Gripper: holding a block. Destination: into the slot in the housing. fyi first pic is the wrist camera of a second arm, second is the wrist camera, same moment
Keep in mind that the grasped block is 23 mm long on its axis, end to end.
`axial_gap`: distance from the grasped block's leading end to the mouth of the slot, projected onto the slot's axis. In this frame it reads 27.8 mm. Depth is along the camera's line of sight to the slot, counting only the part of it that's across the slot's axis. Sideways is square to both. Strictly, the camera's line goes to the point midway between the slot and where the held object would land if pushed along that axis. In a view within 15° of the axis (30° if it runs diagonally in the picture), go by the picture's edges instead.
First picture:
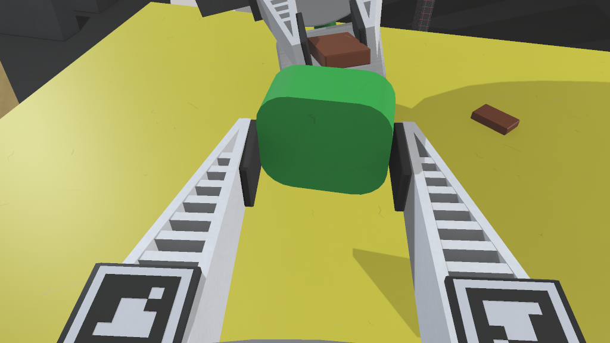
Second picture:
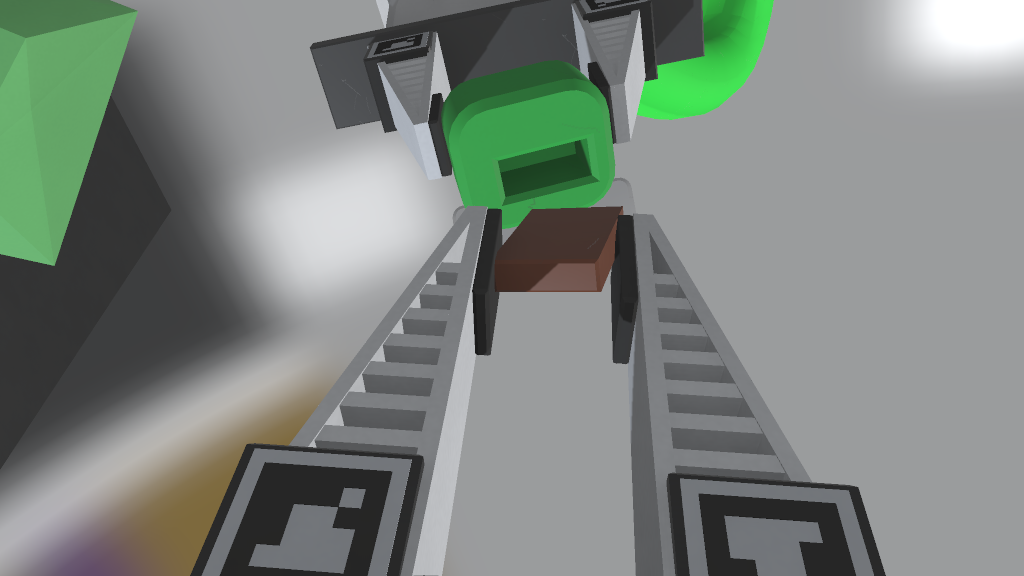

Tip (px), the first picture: [348, 60]
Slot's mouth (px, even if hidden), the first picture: [339, 103]
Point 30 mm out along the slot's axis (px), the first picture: [352, 49]
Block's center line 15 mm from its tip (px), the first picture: [334, 47]
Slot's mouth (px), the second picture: [547, 170]
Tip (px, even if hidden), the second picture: [578, 220]
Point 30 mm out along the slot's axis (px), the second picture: [589, 239]
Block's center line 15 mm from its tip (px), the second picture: [557, 255]
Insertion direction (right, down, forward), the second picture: [-0.18, -0.50, 0.85]
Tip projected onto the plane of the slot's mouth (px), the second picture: [540, 159]
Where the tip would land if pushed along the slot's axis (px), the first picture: [335, 111]
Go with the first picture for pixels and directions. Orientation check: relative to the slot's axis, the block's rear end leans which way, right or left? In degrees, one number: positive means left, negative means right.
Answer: +23
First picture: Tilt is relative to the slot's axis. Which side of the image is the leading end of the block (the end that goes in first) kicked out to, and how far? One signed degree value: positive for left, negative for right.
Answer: -23°
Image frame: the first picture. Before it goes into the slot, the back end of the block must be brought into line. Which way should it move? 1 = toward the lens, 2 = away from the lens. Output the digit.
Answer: 1
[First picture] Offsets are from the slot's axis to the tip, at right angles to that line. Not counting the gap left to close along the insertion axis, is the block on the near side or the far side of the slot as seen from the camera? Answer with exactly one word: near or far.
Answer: far
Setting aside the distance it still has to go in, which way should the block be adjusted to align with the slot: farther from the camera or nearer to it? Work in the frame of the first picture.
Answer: Nearer
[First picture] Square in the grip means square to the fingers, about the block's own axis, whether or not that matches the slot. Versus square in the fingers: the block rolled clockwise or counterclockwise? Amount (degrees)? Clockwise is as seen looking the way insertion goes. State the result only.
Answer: 9° counterclockwise
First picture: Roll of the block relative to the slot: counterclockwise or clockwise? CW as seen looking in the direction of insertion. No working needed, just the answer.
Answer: Clockwise
